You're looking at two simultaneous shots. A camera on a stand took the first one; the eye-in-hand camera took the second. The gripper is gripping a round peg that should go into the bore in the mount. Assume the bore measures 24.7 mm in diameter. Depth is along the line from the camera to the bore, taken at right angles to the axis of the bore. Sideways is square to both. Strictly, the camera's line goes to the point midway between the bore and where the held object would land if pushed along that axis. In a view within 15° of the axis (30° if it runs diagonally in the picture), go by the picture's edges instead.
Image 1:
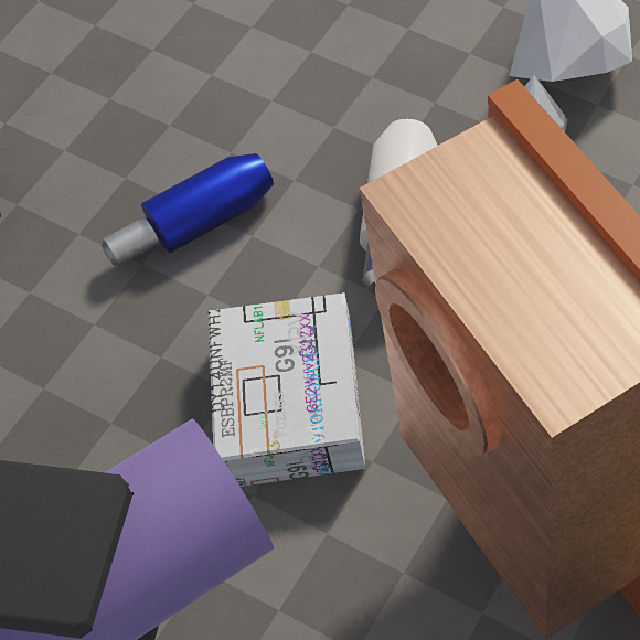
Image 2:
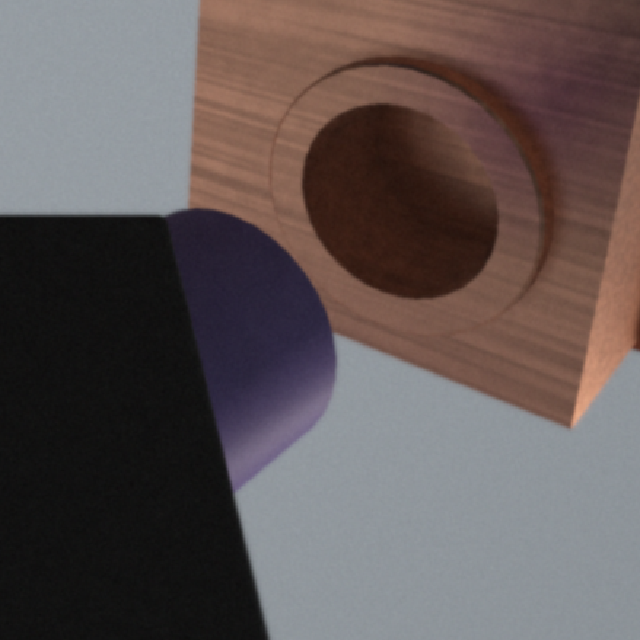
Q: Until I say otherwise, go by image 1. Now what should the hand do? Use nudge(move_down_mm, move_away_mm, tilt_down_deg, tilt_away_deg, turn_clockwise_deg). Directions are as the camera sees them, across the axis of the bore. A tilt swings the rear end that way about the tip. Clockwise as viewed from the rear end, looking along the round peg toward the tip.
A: nudge(0.0, 0.0, -2, 0, 0)
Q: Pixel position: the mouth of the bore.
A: x=428, y=367
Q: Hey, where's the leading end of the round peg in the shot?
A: x=232, y=483
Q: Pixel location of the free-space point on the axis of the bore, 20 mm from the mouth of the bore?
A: x=324, y=429
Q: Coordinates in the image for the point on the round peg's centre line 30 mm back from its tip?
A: x=61, y=592
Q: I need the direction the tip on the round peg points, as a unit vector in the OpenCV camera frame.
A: [0.81, -0.50, 0.31]
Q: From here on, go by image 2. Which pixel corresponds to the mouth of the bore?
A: x=394, y=202
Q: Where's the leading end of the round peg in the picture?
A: x=223, y=327
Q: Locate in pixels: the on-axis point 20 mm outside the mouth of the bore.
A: x=310, y=264
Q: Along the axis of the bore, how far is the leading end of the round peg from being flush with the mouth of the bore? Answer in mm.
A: 36.8 mm
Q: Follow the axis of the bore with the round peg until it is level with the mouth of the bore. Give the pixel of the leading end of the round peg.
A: x=394, y=202
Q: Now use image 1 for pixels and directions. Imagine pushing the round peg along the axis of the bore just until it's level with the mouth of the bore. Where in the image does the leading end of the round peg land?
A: x=428, y=367
